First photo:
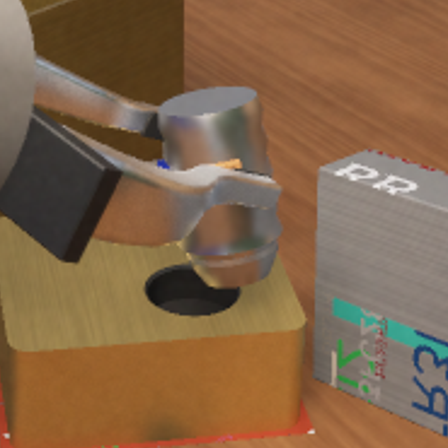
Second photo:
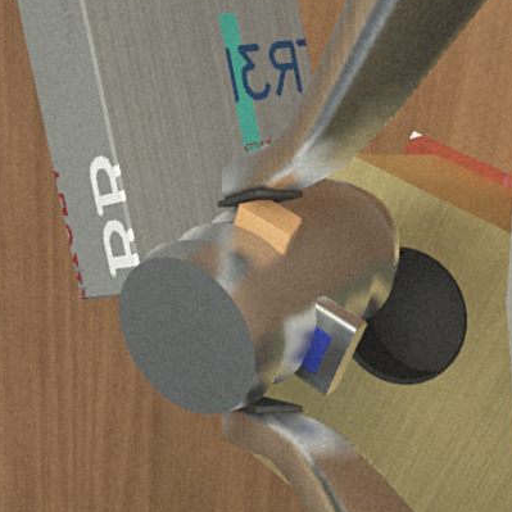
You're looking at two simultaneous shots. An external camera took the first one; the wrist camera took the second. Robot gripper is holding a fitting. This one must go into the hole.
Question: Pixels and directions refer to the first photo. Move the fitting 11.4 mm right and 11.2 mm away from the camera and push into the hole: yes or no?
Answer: No. That move goes the wrong way. Tilt the fitting's tail end 11° right and 11° toward the camera, pivoting on its tip. Move the fitting 11.4 mm left and 11.2 mm away from the camera. Then slide it straight in.
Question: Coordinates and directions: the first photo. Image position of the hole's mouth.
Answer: x=192, y=289
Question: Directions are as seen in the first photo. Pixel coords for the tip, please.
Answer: x=237, y=274
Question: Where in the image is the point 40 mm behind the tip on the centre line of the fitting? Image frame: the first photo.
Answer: x=212, y=126
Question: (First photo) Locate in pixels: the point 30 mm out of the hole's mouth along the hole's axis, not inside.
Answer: x=195, y=190
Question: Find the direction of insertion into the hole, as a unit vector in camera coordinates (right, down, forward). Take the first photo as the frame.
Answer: [-0.03, 0.90, 0.43]
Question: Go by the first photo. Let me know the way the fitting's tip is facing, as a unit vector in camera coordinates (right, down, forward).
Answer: [0.16, 0.96, 0.24]
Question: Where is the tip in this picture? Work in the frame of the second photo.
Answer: x=351, y=233
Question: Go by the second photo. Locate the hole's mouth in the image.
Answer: x=397, y=316
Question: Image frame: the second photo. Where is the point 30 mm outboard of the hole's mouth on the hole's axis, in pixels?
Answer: x=298, y=336
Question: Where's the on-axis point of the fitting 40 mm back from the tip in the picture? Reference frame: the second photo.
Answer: x=211, y=319
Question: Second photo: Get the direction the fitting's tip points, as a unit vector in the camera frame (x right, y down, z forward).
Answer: [0.73, -0.37, 0.58]
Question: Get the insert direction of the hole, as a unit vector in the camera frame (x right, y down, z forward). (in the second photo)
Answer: [0.79, -0.10, 0.60]
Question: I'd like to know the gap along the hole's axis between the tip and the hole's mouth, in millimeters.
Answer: 12.2 mm
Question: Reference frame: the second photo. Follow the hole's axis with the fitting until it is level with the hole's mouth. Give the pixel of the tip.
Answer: x=389, y=229
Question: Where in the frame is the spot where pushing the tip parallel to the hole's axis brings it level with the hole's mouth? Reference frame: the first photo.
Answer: x=235, y=314
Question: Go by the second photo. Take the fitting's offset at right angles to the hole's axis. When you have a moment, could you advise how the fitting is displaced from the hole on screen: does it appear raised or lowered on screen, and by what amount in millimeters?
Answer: Raised, 15.9 mm
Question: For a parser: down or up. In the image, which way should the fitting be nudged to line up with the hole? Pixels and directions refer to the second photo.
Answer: down
